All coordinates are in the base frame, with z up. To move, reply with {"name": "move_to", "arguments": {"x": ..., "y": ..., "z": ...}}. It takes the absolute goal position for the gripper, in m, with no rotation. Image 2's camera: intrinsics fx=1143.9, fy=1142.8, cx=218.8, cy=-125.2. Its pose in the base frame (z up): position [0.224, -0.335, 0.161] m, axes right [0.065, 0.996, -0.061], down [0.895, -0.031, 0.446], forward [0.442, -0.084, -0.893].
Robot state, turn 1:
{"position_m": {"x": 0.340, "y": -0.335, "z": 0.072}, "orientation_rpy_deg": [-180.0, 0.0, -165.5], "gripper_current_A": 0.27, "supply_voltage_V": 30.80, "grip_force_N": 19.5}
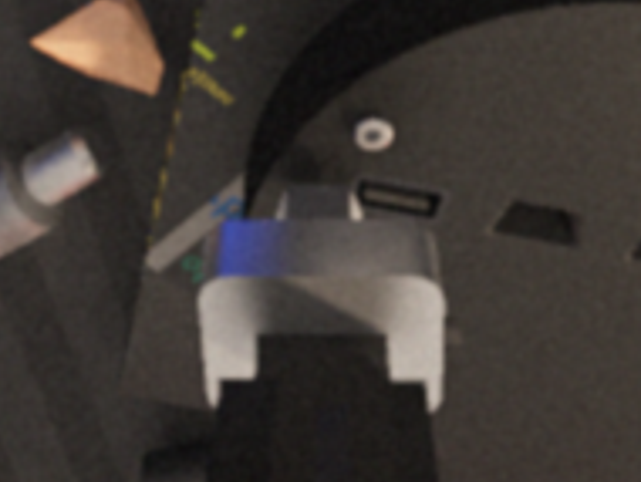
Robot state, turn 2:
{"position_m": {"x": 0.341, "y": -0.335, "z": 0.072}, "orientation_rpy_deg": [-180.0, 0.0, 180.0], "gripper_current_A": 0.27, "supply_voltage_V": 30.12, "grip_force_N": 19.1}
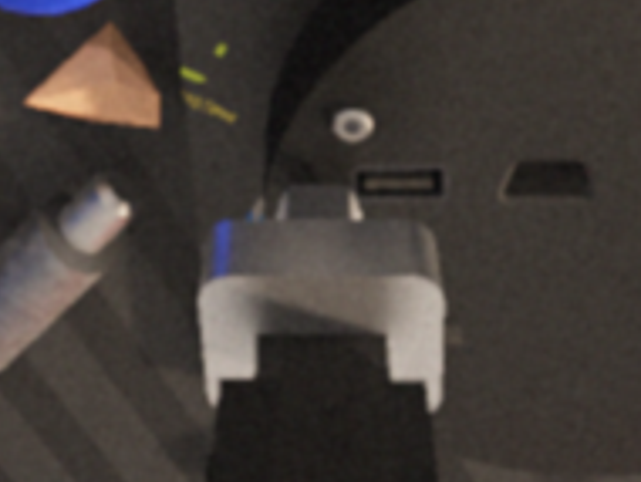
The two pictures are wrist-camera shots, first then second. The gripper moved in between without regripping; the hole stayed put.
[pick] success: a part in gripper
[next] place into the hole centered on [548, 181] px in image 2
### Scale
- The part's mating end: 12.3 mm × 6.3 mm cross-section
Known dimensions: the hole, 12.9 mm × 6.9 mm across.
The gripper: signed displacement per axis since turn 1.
{"x": 0.001, "y": 0.000, "z": 0.000}
